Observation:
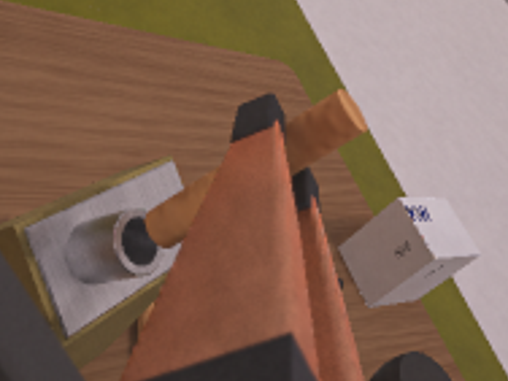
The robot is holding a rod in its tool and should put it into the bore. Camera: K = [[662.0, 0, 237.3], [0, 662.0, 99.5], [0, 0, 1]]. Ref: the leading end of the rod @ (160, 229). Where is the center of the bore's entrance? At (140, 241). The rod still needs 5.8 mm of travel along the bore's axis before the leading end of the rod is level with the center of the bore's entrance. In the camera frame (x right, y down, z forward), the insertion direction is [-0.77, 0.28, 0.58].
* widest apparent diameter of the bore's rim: 50 px
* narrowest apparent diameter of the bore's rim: 36 px
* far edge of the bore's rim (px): (157, 237)
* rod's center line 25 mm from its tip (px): (226, 188)
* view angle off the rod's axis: 55°
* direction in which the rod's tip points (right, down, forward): [-0.76, 0.52, 0.39]
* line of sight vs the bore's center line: 44°
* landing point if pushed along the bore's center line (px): (146, 232)

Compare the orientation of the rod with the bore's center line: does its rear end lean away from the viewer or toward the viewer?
away

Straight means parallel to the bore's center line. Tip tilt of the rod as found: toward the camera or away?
As found, the tip is tilted 8° toward the camera.

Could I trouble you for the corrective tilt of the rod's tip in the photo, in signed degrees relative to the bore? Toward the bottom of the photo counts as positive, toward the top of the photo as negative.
-15°

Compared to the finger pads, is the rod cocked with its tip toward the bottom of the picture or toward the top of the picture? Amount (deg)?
13° down
